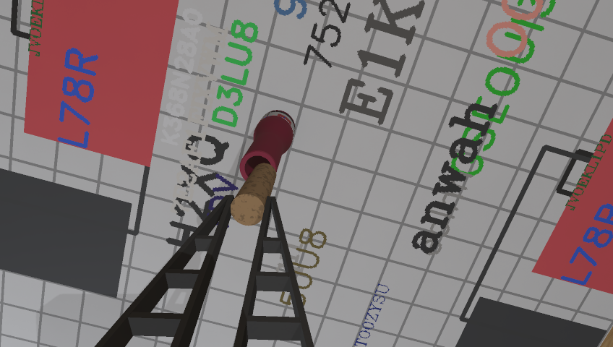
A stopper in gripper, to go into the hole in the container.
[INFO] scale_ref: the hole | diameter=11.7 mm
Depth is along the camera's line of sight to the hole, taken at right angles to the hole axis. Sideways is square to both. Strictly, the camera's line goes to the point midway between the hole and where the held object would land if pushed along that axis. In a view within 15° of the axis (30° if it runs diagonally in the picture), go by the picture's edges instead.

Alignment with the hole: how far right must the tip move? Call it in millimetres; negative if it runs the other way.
-4

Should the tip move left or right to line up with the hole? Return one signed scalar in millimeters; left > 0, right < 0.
4

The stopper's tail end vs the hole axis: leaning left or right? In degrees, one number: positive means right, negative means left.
-1
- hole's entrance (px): (258, 168)
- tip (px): (264, 174)
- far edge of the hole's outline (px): (253, 180)
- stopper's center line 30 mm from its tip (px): (251, 201)
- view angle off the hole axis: 19°
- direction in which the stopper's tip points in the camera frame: [0.05, -0.33, 0.94]
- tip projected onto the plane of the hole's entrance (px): (265, 173)
